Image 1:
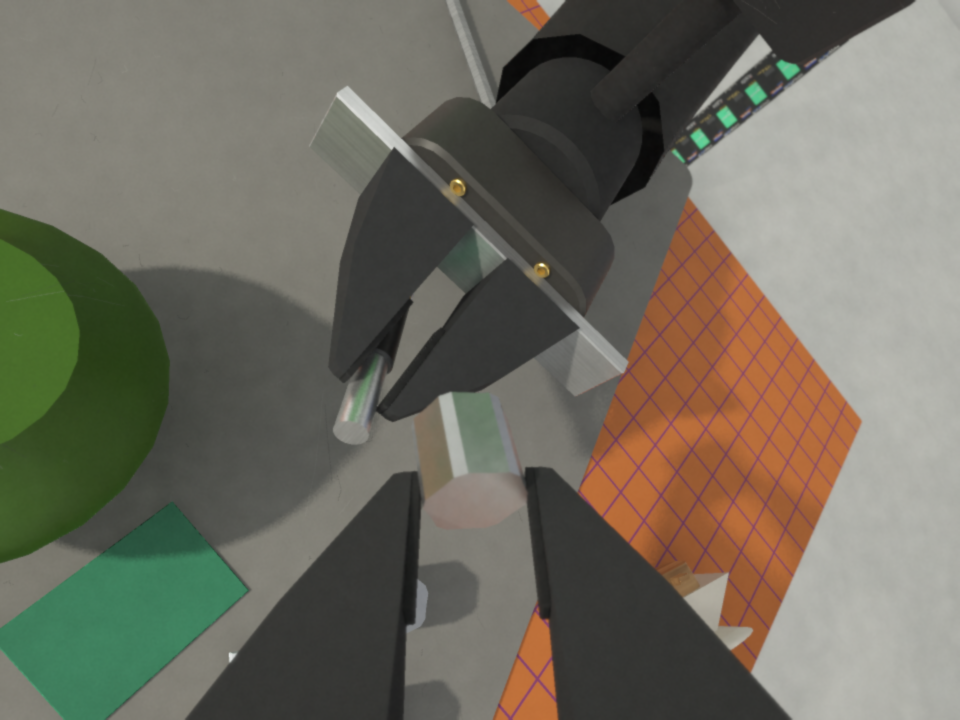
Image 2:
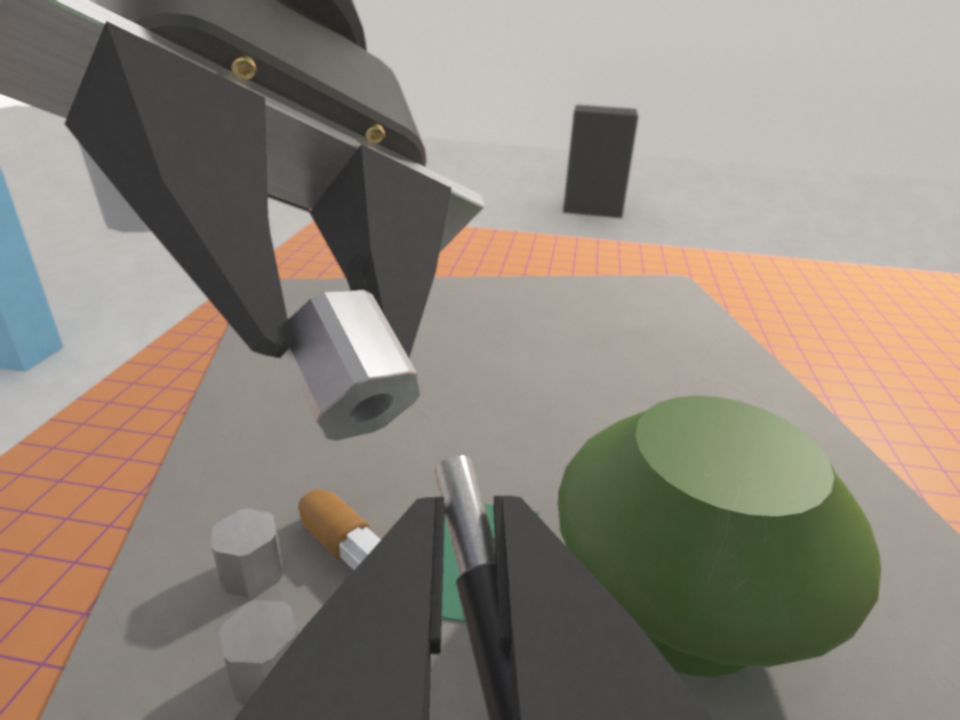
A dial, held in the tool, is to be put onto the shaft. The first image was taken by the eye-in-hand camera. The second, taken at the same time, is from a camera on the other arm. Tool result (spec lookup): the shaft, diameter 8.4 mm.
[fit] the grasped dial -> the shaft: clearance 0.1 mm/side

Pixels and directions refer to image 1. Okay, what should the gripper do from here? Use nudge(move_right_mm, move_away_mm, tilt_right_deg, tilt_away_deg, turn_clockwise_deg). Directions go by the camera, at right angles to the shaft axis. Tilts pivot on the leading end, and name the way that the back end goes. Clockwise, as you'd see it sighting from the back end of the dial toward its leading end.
nudge(-23.3, 15.4, -16, 0, 0)
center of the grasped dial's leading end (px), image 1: (460, 421)
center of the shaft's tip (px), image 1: (350, 432)
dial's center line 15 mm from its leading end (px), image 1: (472, 479)
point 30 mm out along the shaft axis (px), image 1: (314, 547)
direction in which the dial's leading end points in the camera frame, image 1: [-0.19, -0.71, 0.68]
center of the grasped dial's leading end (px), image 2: (371, 407)
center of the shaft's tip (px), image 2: (452, 466)
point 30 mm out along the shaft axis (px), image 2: (424, 360)
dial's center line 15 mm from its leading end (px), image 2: (340, 346)
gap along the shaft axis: 3 mm
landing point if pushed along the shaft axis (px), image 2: (374, 420)
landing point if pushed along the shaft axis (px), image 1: (461, 411)
